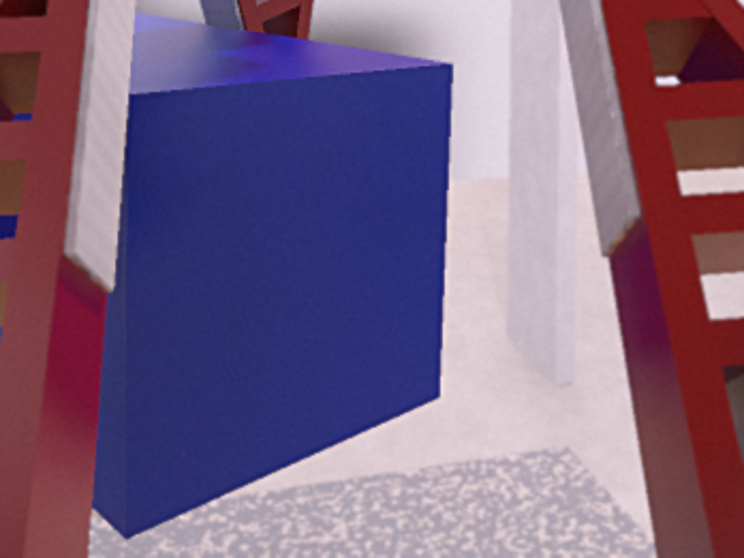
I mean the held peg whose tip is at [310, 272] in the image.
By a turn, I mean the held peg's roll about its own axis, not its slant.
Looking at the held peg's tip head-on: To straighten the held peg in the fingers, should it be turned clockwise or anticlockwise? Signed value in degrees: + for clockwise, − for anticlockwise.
-19

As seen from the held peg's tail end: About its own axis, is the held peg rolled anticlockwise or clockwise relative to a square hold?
Anticlockwise

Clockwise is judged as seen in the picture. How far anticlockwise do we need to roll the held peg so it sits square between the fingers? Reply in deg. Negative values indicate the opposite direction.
+19

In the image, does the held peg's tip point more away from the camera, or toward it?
Toward

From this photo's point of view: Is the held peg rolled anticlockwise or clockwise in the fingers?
Clockwise
